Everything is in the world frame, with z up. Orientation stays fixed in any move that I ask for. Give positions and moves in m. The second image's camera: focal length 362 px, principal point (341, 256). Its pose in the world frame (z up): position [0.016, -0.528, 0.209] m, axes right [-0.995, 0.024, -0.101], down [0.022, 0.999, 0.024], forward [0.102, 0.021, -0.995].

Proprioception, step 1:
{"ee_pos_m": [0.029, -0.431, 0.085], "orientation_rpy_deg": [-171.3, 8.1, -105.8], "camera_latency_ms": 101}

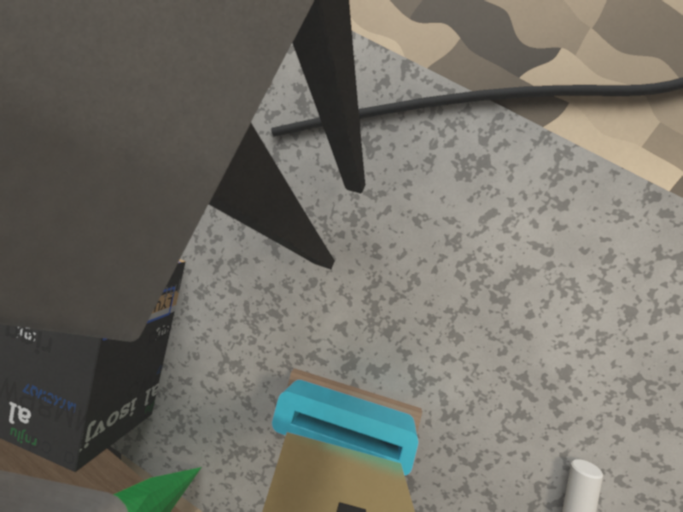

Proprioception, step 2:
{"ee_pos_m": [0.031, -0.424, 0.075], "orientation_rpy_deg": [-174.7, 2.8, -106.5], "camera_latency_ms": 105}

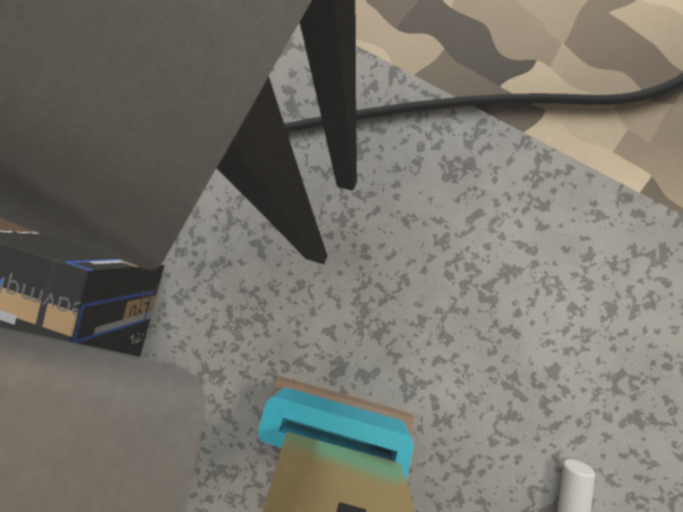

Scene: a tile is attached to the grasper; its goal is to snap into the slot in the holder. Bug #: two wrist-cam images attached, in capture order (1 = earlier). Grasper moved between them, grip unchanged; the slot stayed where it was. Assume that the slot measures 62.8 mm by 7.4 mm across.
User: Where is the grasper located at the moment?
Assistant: [0.031, -0.424, 0.075]

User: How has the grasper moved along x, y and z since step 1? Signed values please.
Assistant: [0.002, 0.007, -0.010]
